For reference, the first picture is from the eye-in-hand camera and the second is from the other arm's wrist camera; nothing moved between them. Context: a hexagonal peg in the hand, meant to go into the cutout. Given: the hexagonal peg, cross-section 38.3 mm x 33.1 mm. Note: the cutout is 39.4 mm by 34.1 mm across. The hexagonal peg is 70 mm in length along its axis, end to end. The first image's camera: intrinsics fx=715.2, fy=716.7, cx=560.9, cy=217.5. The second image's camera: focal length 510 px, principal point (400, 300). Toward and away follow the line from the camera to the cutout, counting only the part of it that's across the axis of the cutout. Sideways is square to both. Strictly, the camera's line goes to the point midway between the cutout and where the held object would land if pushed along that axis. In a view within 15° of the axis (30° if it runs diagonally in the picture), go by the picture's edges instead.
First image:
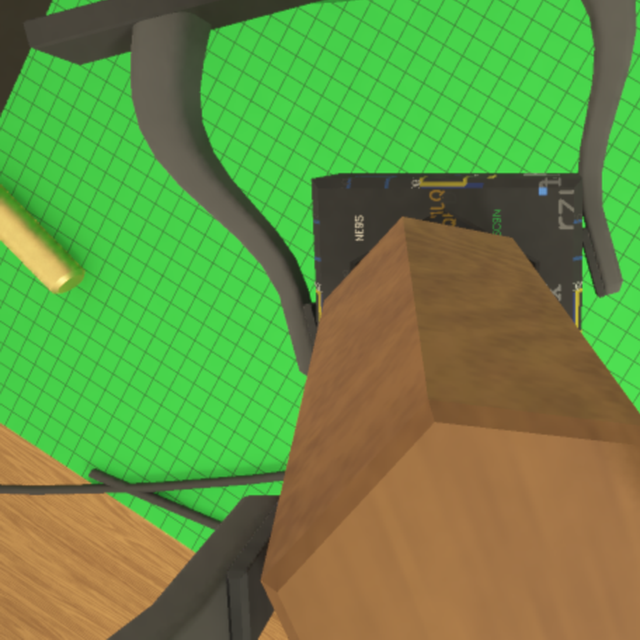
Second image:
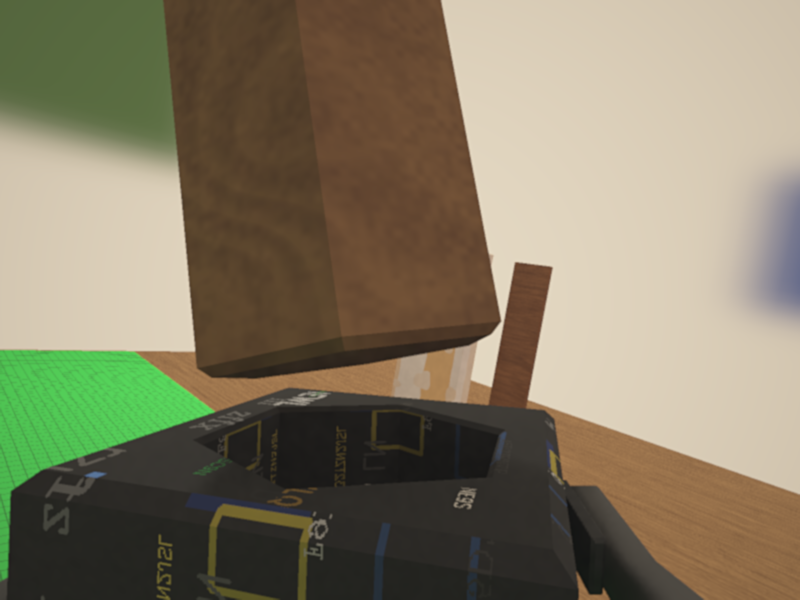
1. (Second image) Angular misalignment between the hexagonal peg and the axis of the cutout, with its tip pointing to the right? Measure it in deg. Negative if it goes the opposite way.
10.2

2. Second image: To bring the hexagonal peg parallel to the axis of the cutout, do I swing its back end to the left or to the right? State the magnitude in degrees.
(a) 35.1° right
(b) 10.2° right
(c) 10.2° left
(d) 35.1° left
b

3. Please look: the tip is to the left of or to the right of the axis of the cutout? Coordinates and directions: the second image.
left

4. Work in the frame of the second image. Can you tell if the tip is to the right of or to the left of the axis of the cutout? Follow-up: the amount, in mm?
left, 0.7 mm

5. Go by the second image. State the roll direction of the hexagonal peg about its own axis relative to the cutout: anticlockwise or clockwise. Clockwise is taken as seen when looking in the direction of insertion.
anticlockwise

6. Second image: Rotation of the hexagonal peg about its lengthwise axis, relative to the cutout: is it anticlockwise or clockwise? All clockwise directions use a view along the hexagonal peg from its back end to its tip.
anticlockwise

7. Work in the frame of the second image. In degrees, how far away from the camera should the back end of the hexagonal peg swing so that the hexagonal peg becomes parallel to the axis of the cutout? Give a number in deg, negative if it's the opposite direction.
-10.0

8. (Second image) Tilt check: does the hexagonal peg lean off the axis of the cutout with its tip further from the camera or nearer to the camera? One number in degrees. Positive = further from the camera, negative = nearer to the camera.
-10.0

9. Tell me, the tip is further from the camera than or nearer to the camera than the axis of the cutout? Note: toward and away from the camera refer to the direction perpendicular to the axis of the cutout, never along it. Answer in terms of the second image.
nearer

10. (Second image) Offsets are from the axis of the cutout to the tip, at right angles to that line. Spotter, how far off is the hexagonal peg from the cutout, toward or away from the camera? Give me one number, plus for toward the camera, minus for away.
+2.3 mm

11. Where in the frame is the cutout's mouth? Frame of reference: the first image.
(446, 315)

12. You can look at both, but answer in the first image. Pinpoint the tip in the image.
(437, 316)

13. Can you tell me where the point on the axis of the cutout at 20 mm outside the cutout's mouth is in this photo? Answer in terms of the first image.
(428, 345)

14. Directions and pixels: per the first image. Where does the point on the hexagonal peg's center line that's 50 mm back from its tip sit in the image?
(471, 472)

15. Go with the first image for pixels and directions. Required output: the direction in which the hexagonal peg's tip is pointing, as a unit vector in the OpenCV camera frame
[-0.24, -0.21, 0.95]

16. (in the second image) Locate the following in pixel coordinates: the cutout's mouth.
(361, 434)

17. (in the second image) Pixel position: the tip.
(358, 359)

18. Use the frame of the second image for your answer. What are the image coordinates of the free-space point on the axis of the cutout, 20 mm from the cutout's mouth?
(366, 281)

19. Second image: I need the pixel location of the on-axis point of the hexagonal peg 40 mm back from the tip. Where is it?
(317, 71)

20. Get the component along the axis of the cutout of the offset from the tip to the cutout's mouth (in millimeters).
10.0 mm

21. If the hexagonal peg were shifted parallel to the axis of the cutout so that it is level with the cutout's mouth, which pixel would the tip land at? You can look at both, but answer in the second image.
(355, 439)

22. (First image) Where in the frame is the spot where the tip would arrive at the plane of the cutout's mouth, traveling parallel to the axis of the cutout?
(445, 302)
